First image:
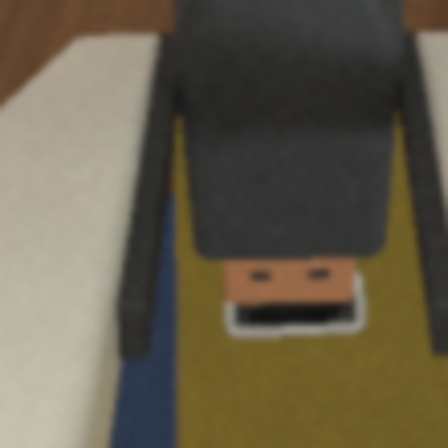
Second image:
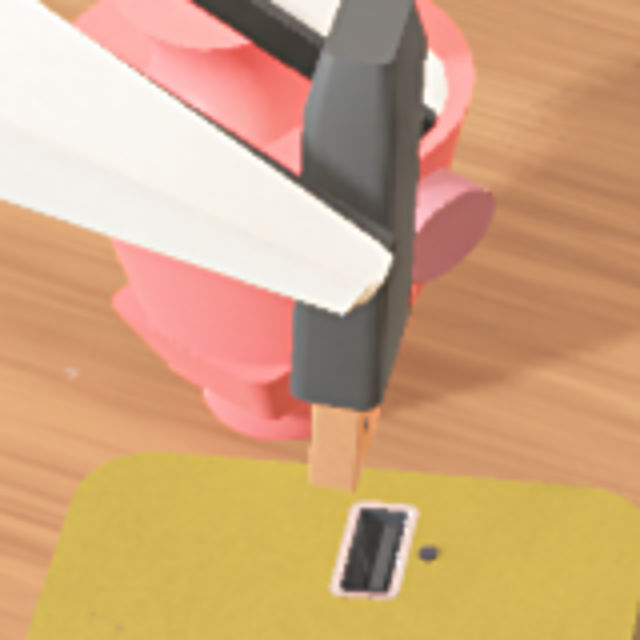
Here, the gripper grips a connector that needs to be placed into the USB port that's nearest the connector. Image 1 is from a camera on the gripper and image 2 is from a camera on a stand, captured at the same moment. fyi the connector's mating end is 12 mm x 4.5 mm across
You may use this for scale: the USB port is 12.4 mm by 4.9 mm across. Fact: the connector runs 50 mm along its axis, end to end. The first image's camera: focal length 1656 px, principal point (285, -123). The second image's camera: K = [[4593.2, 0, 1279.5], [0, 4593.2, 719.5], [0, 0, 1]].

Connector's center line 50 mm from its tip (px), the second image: (368, 24)
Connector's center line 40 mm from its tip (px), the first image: (288, 39)
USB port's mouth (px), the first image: (294, 303)
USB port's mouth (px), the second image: (374, 550)
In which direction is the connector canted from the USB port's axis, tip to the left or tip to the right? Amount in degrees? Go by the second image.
Left, 5°
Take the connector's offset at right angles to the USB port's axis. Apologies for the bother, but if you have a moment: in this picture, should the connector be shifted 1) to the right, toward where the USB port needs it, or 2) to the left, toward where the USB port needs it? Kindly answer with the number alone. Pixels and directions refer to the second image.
1
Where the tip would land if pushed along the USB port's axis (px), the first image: (289, 325)
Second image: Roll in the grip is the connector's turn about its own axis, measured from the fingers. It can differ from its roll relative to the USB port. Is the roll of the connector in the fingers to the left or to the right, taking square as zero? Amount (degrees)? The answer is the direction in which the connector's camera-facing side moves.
Right, 1°
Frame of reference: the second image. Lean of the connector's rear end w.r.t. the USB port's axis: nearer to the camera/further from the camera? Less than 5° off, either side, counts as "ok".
ok
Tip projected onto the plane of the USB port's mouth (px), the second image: (351, 544)
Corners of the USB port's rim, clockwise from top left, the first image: (233, 282), (354, 277), (357, 323), (234, 329)
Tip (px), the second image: (344, 449)
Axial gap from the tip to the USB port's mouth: 12.1 mm
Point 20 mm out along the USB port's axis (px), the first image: (294, 224)
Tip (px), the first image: (289, 281)
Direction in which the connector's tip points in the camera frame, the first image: [0.00, 0.65, 0.76]
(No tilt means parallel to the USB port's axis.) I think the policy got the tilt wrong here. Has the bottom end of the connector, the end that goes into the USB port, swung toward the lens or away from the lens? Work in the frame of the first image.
toward
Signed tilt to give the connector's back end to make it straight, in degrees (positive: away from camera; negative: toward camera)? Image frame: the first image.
-6°
